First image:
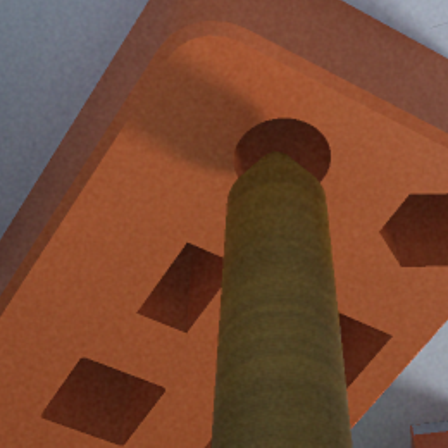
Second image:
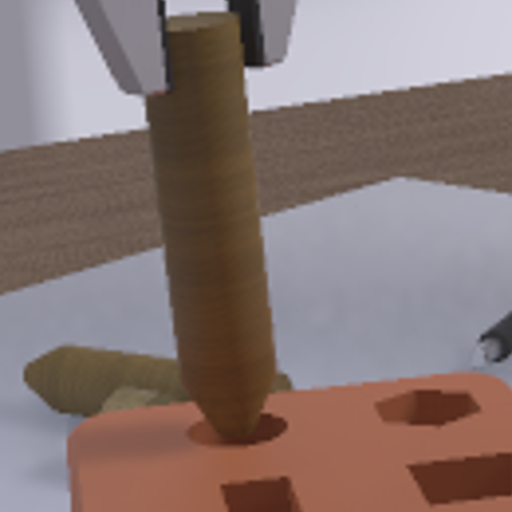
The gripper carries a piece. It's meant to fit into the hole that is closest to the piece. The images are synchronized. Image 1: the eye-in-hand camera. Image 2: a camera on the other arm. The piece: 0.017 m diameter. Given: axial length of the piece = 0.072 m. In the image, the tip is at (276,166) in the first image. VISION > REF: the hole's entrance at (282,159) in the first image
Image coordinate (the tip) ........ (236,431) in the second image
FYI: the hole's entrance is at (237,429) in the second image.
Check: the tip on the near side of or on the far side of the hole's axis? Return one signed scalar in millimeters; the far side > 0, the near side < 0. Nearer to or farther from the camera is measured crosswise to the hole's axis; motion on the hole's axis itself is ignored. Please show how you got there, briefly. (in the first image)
The first image: tip at (276,166), hole at (282,159)
The second image: tip at (236,431), hole at (237,429)
Let g be the gap along the axis, d the offset away from the first image's camera, and s the offset to the right in the first image
s ≈ -1.2 mm
In the first image it looks 1.0 mm out along the axis: 0.61 g + 0.79 d + 0.01 s = 1.0
In the second image it looks -0.3 mm out along the axis: 0.94 g - 0.26 d + 0.23 s = -0.3
Solving: g = 0.3 mm, d = 1.1 mm
=> 1.1
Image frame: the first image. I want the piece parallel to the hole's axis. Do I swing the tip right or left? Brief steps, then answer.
Tip at (276,166)
50 mm back along its center line: (281,423)
If it were straight, that would be at (298,423)
The difference has a component of 17.4 px left
At about 8.1 px/mm, that's 17.4 / 8.1 = 2.1 mm
Its tail end leans asin(2.1 / 50) = 2° that way, so its tip points right
=> left
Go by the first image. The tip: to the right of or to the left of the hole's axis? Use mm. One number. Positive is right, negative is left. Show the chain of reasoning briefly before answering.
Tip at (276,166), hole at (282,159)
Gap along the axis ≈ 0.3 mm
Pushed straight in, it lands at (276,165)
Its miss has a component of 6.8 px left
Scale that way ≈ 5.49 px/mm
Offset = 6.8 / 5.49 = 1.2 mm
=> -1.2
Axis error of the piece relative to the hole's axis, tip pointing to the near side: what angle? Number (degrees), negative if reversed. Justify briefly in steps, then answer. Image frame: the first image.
If it were straight, the piece would be seen about 38° from end-on
It's seen about 38° from end-on
Its tail end leans 38 - 38 = 0°
=> 0
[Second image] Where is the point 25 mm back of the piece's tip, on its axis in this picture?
(219,294)
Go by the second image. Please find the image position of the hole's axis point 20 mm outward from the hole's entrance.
(227,320)
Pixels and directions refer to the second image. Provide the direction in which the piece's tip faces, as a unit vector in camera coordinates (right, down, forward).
[0.10, 0.94, 0.31]
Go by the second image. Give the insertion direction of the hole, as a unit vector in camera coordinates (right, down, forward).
[0.06, 0.96, 0.29]
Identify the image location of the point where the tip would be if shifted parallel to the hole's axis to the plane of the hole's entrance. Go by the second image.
(236,432)
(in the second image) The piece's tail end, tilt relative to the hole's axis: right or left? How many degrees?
2° left
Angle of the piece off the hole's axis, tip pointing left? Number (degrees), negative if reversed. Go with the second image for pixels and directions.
-2
